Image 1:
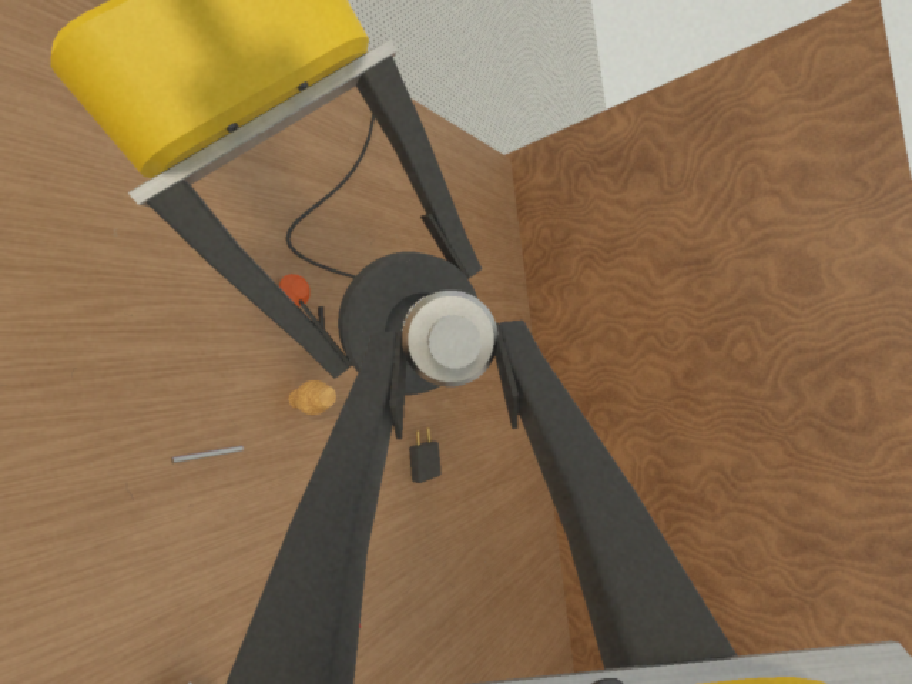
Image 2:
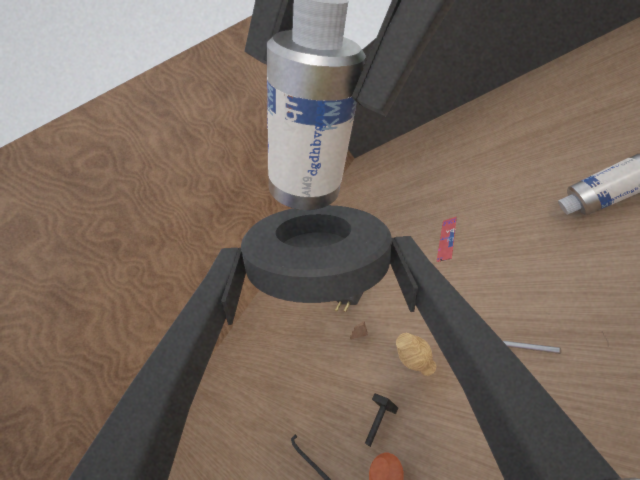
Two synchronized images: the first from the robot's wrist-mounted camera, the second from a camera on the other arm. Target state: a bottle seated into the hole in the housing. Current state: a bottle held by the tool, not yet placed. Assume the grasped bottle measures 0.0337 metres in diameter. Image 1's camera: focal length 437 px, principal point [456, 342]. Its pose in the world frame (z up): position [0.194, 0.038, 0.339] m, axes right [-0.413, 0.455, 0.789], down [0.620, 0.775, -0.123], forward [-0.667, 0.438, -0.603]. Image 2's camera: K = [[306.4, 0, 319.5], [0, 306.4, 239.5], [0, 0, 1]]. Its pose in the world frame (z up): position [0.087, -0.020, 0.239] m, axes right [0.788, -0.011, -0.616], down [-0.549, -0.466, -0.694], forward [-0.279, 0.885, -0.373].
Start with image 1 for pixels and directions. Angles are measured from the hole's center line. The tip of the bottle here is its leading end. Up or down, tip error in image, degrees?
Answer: Down 11°
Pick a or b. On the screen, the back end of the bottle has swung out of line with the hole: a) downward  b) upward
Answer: b
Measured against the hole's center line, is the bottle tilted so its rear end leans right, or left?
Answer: left
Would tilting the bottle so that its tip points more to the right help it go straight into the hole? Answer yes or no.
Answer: no
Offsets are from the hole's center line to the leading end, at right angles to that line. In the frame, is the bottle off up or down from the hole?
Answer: up
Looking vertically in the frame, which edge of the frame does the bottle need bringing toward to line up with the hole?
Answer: The bottom edge
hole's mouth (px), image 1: [421, 330]
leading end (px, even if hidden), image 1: [438, 329]
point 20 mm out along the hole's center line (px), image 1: [435, 339]
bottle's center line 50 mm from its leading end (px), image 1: [448, 337]
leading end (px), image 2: [303, 190]
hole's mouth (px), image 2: [313, 229]
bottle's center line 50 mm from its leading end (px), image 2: [314, 79]
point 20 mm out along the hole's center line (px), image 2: [310, 193]
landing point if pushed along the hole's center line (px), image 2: [307, 233]
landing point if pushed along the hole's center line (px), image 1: [421, 319]
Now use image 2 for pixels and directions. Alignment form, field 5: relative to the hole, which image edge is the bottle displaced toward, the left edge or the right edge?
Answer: Left edge
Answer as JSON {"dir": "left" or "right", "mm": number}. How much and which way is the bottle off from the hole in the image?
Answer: {"dir": "left", "mm": 3.3}
